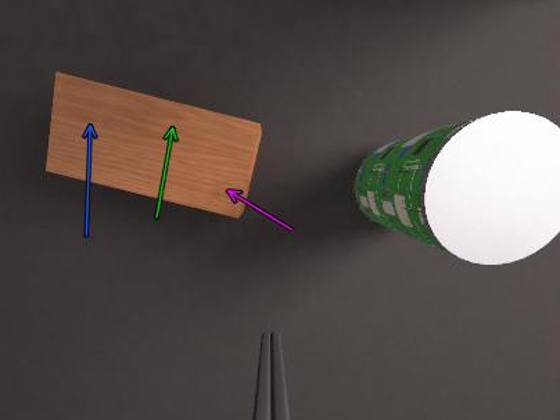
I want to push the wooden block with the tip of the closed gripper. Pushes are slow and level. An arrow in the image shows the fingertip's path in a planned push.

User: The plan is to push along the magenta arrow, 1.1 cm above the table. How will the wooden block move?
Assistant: It slides along with almost no turn.
